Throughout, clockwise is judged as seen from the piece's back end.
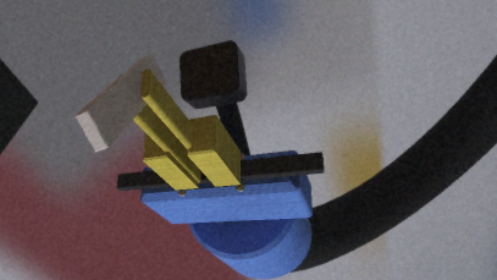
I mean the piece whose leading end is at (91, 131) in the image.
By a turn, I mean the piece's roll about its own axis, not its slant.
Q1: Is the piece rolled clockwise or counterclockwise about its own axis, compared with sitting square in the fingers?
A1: Clockwise
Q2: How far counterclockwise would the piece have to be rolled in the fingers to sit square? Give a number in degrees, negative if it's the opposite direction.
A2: 12
